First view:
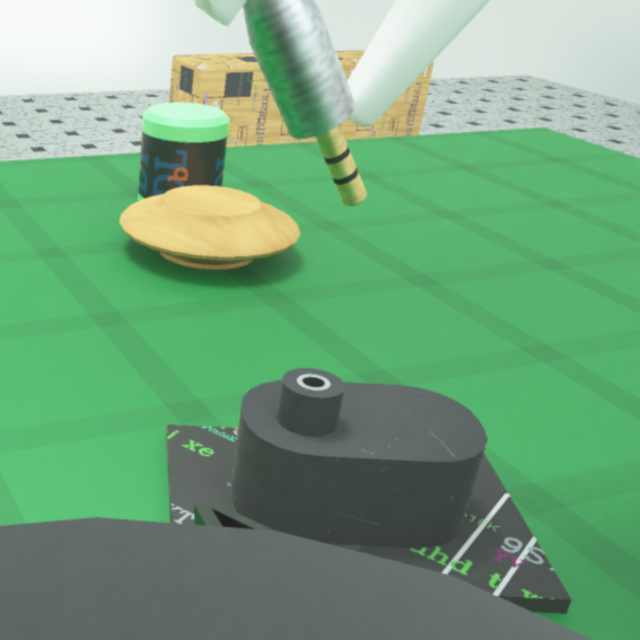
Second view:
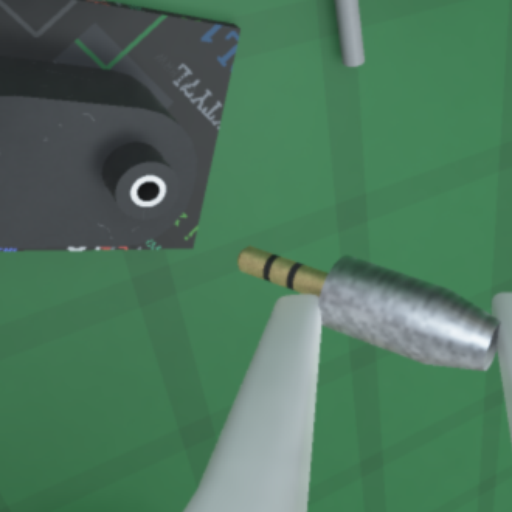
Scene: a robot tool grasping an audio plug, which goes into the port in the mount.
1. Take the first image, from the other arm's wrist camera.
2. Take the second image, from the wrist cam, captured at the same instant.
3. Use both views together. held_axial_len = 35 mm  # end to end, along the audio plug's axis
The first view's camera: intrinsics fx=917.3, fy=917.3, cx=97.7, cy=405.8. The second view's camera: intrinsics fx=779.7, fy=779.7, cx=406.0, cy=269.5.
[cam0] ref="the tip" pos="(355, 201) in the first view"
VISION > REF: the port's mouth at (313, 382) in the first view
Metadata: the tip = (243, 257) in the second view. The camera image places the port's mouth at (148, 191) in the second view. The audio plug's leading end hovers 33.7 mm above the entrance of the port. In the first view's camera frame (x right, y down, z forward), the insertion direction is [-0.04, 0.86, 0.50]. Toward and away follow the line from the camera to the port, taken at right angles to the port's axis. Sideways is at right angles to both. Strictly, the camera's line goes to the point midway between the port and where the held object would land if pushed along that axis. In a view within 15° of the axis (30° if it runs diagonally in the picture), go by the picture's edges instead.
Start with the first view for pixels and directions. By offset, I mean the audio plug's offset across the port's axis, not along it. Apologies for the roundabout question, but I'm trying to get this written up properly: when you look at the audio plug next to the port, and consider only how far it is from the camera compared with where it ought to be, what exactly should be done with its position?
Move it farther from the camera
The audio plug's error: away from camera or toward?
Toward the camera.
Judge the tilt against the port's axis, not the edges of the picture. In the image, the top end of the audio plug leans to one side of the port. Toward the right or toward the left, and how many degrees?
Toward the left, 27°
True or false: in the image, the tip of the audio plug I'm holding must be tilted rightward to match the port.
False
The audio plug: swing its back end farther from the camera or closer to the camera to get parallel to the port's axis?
Farther
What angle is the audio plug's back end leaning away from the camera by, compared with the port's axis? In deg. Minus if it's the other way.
-18
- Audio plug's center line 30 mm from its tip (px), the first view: (276, 8)
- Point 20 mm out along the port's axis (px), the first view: (333, 271)
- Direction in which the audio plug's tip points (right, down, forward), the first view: [0.48, 0.68, 0.55]
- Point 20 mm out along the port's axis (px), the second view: (191, 253)
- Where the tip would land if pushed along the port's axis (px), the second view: (158, 148)
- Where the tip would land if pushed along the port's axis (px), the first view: (318, 404)
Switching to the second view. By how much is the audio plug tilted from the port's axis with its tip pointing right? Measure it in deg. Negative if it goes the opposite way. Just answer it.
-29
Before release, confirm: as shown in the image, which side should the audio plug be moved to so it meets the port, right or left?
Left
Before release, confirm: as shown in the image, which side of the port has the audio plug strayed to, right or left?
Right
